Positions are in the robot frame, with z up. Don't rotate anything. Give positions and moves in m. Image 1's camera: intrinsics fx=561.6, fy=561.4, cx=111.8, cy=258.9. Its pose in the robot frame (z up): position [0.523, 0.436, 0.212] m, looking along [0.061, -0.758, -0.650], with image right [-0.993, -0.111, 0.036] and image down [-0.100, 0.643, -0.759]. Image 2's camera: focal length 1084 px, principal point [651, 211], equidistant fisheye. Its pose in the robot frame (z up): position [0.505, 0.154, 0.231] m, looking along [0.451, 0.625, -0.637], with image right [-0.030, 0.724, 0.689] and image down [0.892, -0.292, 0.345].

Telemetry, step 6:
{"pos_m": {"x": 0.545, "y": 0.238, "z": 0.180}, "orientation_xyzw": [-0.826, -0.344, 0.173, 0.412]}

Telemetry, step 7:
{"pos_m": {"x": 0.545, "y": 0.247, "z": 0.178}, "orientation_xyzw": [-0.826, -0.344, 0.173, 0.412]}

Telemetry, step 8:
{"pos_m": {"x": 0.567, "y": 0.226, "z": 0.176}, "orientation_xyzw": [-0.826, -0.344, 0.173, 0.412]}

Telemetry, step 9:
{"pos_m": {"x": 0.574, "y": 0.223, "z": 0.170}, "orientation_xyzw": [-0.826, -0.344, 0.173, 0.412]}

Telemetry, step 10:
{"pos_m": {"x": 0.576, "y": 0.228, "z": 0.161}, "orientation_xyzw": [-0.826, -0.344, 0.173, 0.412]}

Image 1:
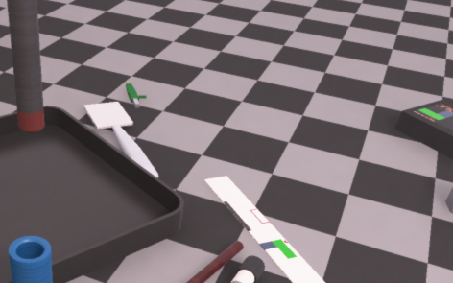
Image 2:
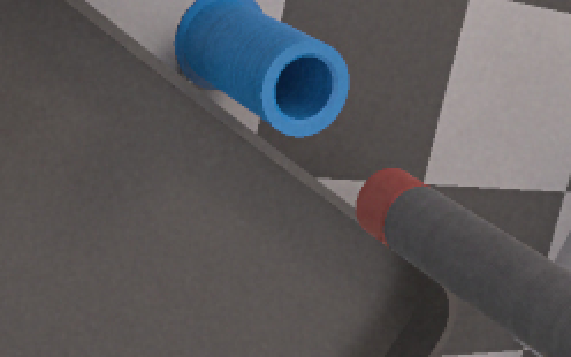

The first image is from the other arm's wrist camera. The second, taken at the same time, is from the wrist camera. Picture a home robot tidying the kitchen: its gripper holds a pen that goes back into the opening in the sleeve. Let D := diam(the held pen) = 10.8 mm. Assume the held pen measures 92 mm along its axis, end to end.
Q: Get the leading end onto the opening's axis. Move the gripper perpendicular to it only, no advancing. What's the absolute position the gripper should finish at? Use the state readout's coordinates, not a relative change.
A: {"x": 0.577, "y": 0.242, "z": 0.161}

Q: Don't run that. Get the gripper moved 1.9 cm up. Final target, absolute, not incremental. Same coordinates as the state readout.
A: {"x": 0.576, "y": 0.228, "z": 0.180}
